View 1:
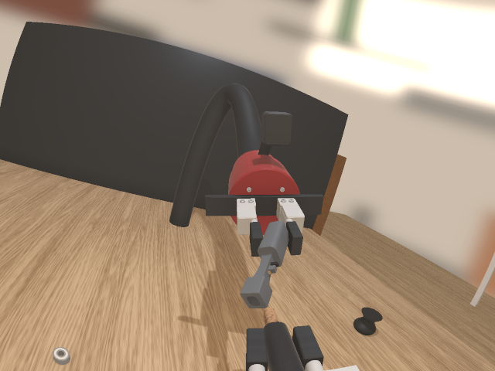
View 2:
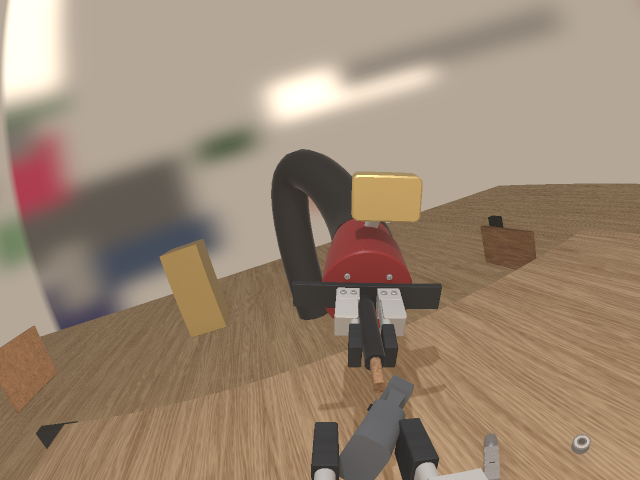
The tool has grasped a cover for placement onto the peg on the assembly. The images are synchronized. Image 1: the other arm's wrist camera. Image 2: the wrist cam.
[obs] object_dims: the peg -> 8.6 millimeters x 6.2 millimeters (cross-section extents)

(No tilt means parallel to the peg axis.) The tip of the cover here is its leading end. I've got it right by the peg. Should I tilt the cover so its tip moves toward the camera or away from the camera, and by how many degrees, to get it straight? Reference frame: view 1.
Tip toward the camera, 23°

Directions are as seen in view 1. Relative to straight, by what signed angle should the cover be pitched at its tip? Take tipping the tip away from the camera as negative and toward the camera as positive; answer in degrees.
+23°

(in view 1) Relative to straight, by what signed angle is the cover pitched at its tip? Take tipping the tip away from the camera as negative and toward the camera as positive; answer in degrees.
-23°

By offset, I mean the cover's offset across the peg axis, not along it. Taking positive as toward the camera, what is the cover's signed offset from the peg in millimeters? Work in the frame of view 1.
+6.4 mm

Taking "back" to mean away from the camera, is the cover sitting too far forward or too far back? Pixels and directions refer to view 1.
too far forward

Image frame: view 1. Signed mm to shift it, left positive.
-7.1 mm

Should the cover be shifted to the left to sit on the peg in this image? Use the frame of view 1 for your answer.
No

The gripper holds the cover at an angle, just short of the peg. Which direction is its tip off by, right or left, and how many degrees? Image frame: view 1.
Left, 26 degrees
